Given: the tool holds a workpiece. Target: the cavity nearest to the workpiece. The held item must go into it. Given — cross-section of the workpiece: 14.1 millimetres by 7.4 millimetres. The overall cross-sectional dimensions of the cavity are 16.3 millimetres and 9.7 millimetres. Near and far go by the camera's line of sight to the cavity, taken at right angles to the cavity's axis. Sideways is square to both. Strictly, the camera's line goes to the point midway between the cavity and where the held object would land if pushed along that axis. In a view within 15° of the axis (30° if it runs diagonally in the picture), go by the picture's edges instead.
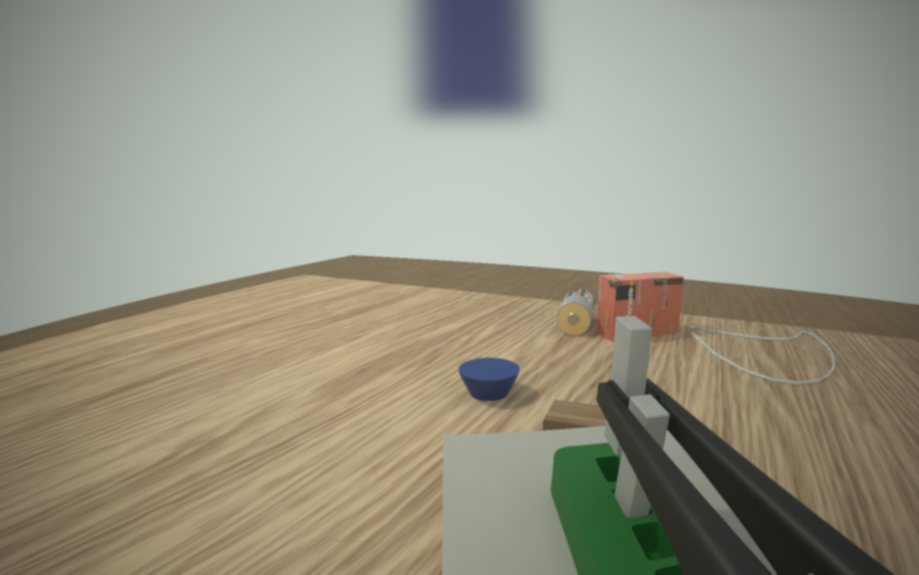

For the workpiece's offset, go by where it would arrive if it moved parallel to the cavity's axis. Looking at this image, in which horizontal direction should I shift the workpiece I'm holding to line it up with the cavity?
To the left.

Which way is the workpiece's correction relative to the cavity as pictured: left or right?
Left
